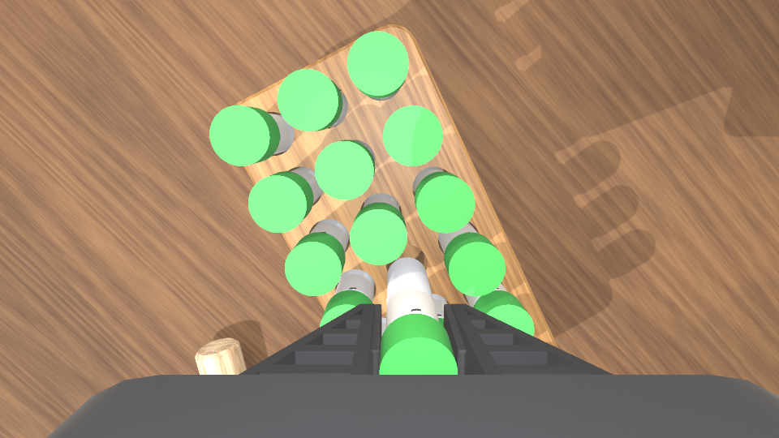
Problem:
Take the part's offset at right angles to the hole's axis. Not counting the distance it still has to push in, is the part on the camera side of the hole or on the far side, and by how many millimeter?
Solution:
On the far side, 0.7 mm.
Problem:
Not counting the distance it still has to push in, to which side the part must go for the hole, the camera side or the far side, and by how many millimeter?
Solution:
To the camera side, 0.7 mm.
